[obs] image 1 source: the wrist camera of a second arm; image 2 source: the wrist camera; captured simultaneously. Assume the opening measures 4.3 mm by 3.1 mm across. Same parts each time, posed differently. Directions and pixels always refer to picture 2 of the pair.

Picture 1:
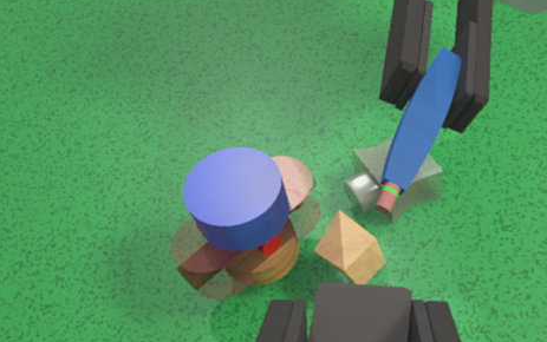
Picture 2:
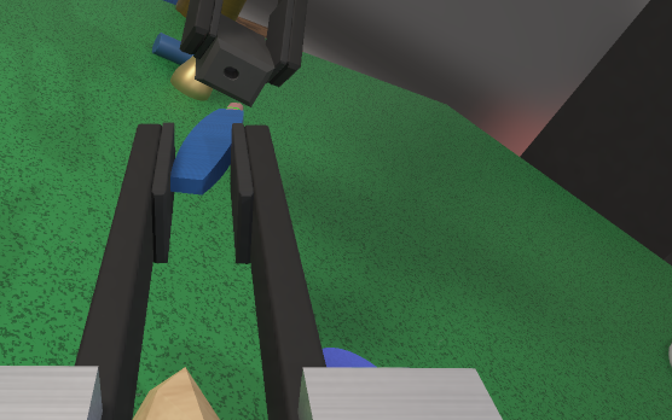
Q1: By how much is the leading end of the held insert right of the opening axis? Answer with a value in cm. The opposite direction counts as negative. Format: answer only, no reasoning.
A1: 0.01
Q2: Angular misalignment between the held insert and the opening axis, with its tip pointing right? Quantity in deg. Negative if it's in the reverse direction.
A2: 11
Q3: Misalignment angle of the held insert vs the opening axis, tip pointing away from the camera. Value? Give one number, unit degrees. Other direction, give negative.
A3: 8
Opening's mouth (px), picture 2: [231, 73]
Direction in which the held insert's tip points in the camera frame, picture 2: [0.20, -0.33, 0.92]

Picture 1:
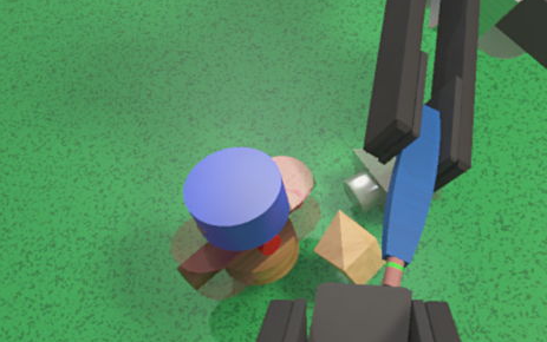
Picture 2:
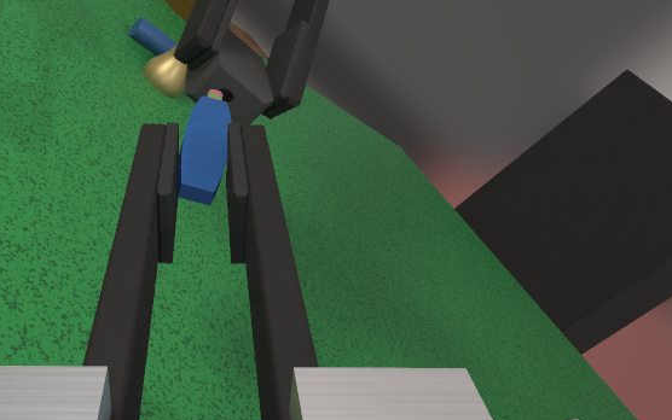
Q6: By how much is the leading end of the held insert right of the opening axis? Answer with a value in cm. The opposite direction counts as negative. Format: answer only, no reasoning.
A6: -0.26
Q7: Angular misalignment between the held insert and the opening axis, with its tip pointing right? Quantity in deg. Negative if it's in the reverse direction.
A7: 4
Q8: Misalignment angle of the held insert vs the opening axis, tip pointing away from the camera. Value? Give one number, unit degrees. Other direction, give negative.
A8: 2
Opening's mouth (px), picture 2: [225, 96]
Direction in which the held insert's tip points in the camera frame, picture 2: [0.07, -0.42, 0.90]

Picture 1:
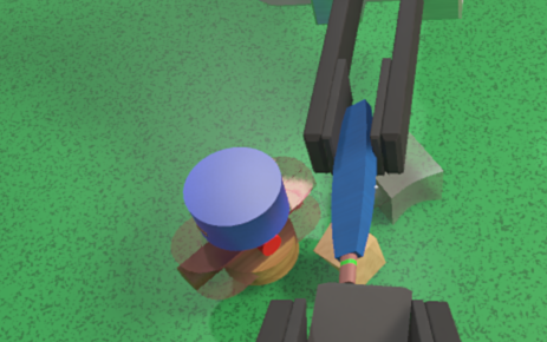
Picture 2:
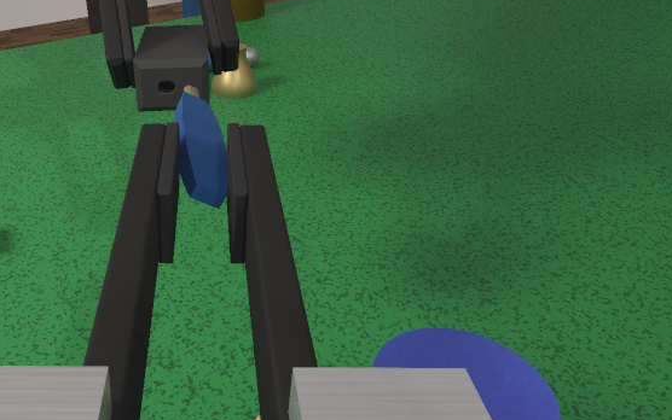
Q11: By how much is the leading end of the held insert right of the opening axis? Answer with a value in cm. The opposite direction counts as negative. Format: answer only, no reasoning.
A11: 0.61
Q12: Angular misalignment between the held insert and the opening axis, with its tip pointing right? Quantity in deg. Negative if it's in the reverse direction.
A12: -4
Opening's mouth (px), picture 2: [166, 87]
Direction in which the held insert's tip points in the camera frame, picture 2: [-0.09, -0.45, 0.89]

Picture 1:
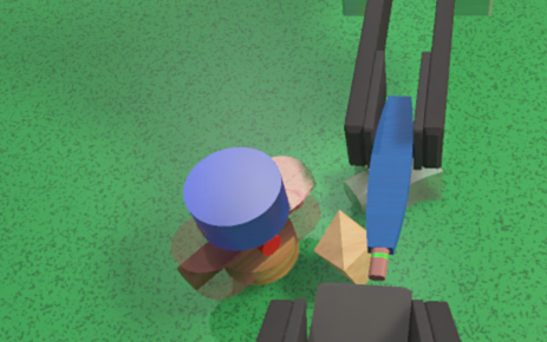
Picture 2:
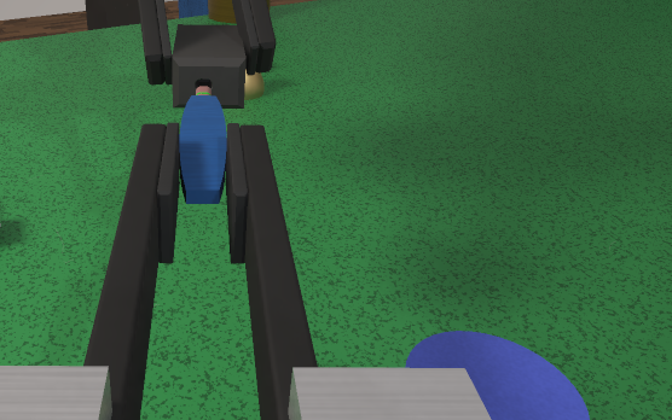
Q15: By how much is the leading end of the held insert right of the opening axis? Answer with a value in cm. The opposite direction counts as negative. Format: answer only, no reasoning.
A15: 0.00
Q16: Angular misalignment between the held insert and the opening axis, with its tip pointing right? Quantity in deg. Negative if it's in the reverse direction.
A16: 0
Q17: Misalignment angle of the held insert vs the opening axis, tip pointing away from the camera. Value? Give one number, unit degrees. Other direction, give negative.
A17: 0
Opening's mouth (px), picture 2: [203, 85]
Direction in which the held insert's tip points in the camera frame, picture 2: [-0.01, -0.45, 0.89]

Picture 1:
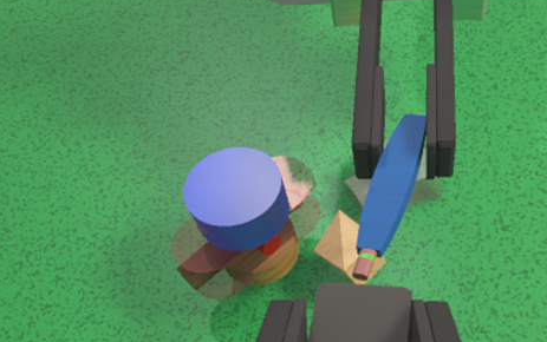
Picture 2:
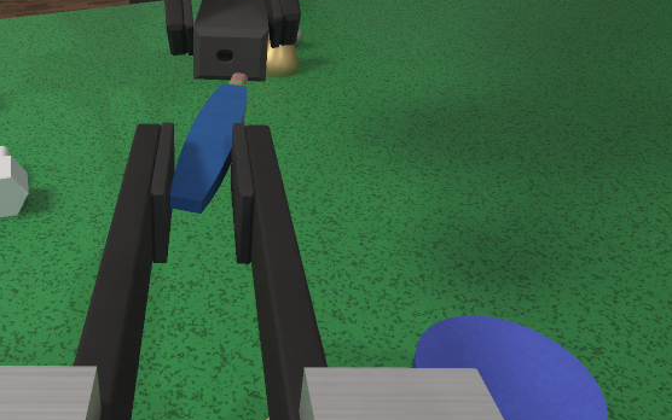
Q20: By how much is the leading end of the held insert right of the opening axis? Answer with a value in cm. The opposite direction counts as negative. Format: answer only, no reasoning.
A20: 0.43
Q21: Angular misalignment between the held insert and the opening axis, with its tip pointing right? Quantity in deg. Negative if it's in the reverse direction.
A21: 9
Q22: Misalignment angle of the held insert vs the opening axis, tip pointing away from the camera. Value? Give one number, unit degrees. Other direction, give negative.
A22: -5
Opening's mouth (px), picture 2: [224, 56]
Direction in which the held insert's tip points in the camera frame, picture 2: [0.22, -0.53, 0.82]
